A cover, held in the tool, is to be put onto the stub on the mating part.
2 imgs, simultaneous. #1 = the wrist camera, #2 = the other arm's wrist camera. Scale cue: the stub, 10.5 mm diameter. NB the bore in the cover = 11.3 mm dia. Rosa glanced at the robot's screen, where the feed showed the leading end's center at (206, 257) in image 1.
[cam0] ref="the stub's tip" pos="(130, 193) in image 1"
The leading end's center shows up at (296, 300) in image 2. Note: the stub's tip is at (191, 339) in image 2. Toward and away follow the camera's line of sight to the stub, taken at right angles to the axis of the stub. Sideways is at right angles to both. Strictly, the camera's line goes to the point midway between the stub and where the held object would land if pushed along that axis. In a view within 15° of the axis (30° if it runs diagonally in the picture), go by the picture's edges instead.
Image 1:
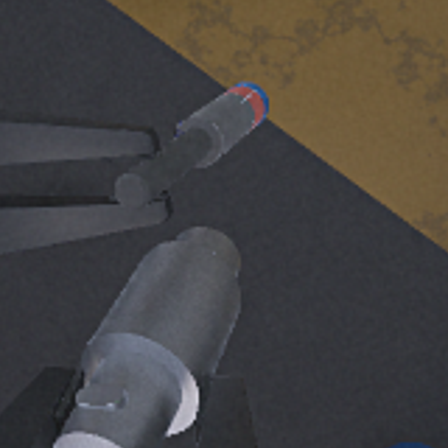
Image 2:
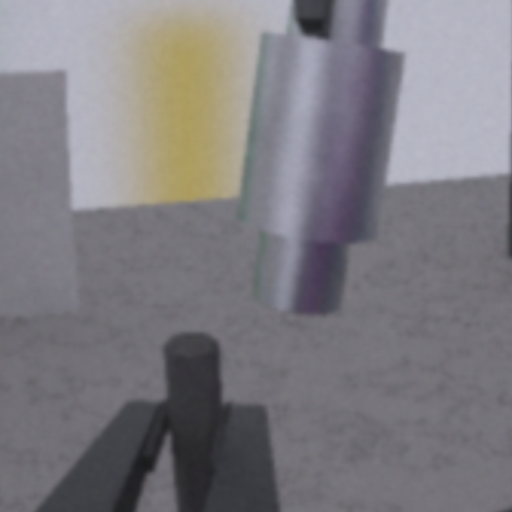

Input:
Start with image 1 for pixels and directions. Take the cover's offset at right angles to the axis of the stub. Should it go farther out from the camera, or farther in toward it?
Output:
Farther out from the camera, 4.5 mm.

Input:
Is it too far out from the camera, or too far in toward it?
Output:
Too far in toward the camera, 4.5 mm.

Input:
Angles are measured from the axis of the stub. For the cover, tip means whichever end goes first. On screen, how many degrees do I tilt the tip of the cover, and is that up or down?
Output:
7.9°, down

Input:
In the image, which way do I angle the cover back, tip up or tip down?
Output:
Tip down
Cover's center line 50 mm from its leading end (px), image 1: (141, 380)
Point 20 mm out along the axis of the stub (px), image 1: (96, 219)
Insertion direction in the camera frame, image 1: [0.26, -0.24, 0.94]
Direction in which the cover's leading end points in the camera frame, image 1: [0.20, -0.38, 0.90]
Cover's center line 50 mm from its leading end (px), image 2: (332, 52)
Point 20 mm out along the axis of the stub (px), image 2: (185, 233)
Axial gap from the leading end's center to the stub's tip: 1.5 mm
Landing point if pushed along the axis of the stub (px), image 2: (296, 307)
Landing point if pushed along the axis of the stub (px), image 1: (208, 254)
